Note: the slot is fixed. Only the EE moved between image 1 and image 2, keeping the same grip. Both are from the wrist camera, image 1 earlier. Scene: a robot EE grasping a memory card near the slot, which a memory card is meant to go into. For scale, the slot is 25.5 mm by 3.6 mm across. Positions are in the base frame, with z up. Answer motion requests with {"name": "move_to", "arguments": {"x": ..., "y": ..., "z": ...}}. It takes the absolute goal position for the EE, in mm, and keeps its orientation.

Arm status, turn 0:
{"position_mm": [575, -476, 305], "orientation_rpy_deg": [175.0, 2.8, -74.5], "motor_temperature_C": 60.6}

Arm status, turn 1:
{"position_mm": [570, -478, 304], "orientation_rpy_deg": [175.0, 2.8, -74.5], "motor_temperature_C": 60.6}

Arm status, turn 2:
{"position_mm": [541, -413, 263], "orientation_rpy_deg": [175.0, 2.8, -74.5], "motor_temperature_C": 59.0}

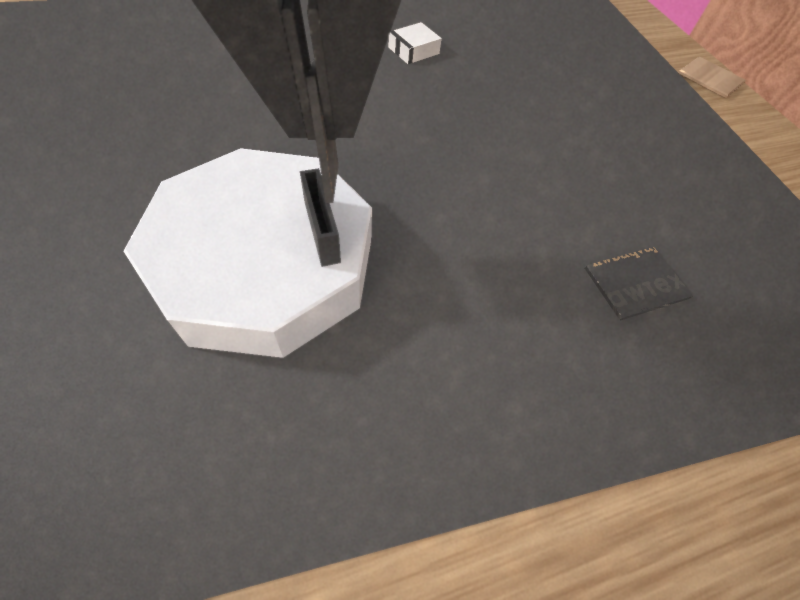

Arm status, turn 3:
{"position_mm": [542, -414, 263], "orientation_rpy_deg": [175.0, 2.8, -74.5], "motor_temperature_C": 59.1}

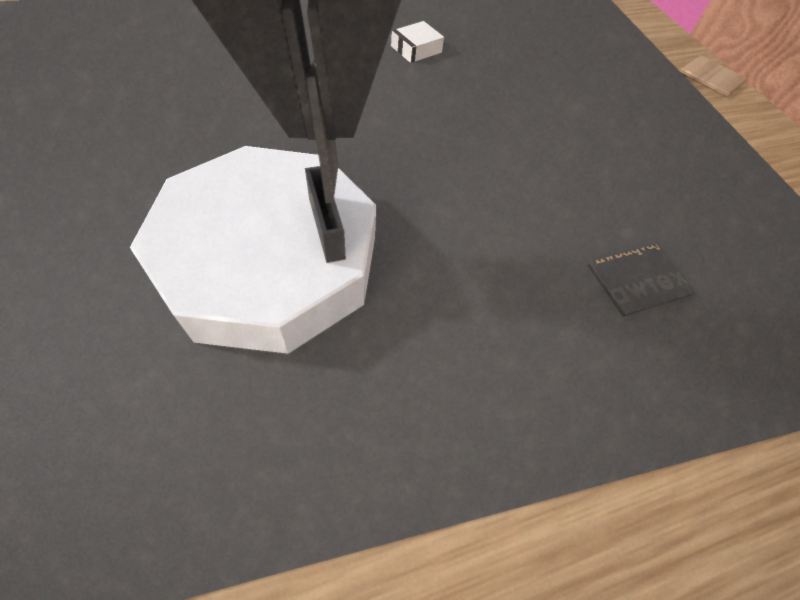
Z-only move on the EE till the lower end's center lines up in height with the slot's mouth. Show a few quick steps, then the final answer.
Now at [542, -414, 263]
Move by [0, 0, -5]
x: 542 + 0 = 542
y: -414 + 0 = -414
z: 263 - 5 = 258
=> {"name": "move_to", "arguments": {"x": 542, "y": -414, "z": 258}}
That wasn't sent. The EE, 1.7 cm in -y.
{"name": "move_to", "arguments": {"x": 542, "y": -431, "z": 263}}
